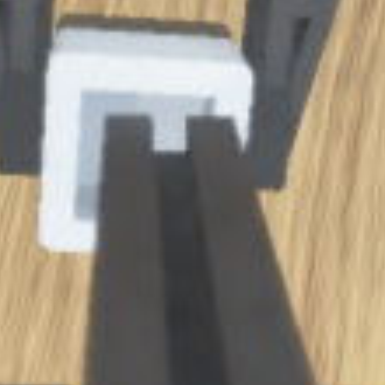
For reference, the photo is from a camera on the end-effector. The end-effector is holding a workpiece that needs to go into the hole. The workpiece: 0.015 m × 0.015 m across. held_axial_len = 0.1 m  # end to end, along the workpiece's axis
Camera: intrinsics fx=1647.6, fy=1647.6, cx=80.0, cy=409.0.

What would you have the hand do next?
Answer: Turn the workpiece 3° clockwise, as seen from its tail end. Move the workpiece 2.5 mm to the left. Then push it straight in.

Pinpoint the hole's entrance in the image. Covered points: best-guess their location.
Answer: (143, 159)

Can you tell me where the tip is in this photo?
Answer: (167, 178)

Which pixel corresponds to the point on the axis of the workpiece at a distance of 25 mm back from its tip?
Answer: (171, 232)

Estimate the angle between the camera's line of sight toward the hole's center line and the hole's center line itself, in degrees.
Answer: 12

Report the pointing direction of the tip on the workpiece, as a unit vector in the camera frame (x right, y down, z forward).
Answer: [0.03, -0.35, 0.93]

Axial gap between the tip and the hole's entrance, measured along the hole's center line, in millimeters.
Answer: Can't tell exactly when looking along the axis: about 0 to 13 mm. A side view would settle it.

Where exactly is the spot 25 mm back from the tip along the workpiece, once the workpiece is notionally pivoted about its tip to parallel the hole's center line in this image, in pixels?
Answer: (176, 233)

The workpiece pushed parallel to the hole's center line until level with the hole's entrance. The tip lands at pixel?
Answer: (164, 160)

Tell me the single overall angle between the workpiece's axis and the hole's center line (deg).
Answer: 1
